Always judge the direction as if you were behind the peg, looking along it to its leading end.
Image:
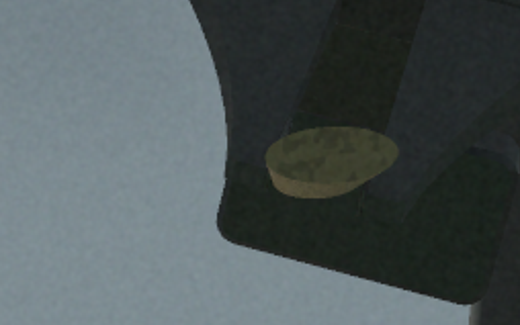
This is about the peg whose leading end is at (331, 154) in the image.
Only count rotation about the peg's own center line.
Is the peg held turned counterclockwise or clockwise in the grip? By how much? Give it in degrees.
18° clockwise

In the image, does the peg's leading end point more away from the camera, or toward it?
Toward

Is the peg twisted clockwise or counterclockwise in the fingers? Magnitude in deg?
18° clockwise
